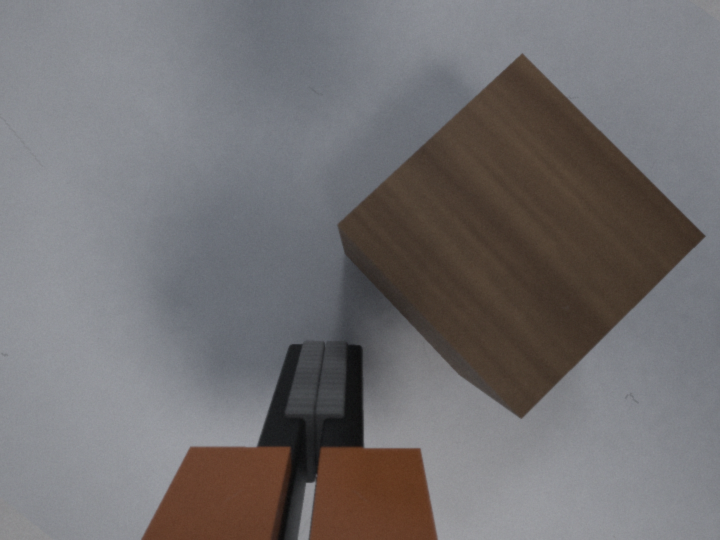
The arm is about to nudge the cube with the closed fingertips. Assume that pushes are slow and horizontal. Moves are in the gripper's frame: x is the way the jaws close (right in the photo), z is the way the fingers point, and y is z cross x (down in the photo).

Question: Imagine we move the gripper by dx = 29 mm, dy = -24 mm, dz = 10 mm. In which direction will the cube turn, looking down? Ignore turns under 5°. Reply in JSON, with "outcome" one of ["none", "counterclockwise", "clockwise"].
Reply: {"outcome": "none"}
